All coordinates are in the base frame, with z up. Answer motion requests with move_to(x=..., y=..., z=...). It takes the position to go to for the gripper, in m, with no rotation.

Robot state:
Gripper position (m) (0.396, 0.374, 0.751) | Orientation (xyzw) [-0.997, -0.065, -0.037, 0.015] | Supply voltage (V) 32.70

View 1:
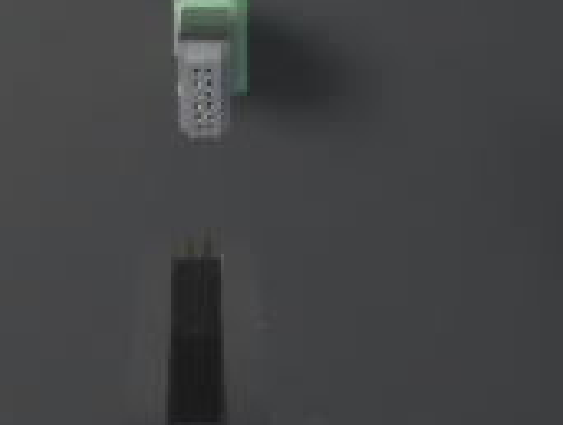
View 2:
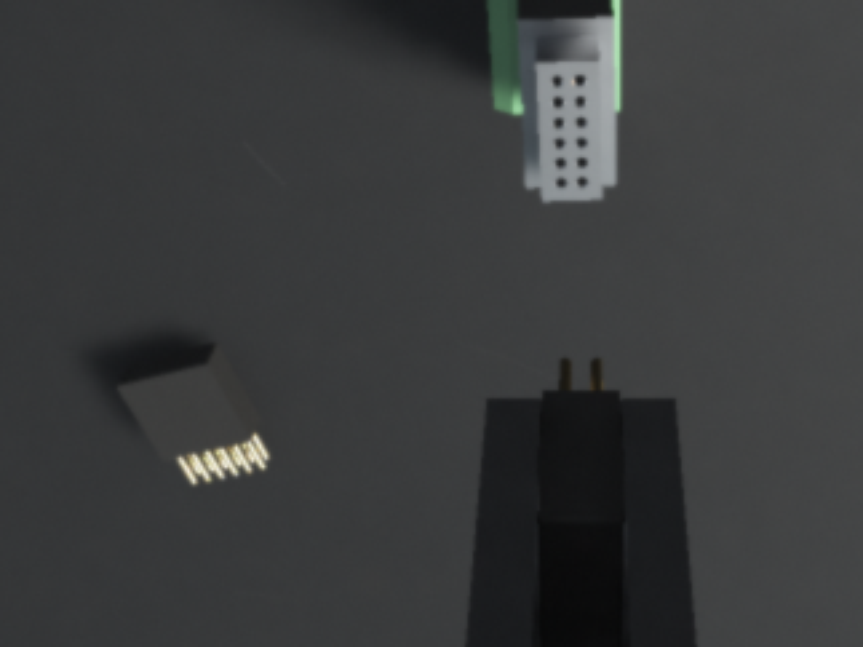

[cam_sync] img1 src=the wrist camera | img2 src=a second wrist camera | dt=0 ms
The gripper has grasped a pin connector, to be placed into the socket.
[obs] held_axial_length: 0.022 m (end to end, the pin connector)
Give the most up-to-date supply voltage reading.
32.70 V

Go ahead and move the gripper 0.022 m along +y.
move_to(x=0.396, y=0.396, z=0.751)
